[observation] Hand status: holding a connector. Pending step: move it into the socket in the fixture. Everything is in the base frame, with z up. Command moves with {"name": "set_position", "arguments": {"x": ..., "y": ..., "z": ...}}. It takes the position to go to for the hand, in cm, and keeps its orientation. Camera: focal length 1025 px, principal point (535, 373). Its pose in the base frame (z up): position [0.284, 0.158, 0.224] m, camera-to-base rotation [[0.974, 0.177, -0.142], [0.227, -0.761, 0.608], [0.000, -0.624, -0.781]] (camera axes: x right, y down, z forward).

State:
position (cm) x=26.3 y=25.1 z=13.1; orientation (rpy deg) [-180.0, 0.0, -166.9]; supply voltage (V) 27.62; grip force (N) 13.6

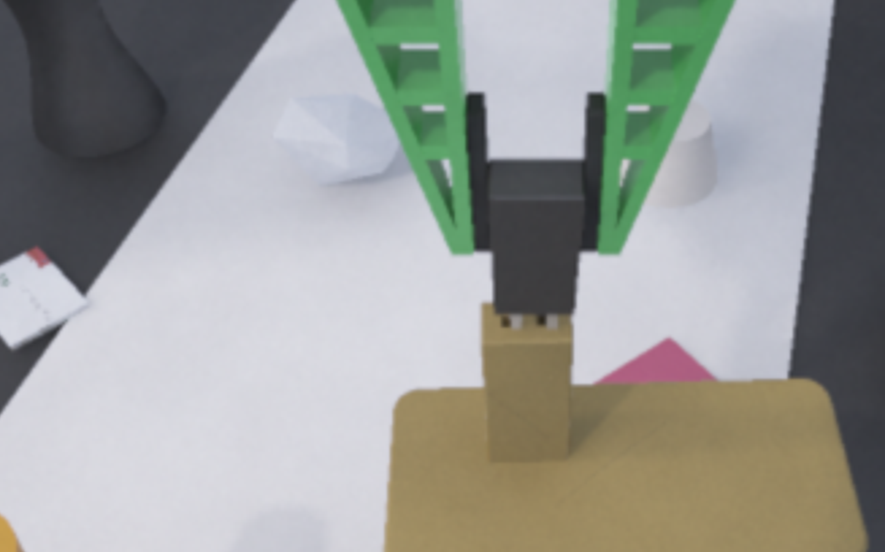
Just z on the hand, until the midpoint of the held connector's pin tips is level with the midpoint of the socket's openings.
{"name": "set_position", "arguments": {"x": 26.3, "y": 25.1, "z": 13.1}}
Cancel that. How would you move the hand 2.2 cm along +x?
{"name": "set_position", "arguments": {"x": 28.5, "y": 25.1, "z": 13.1}}
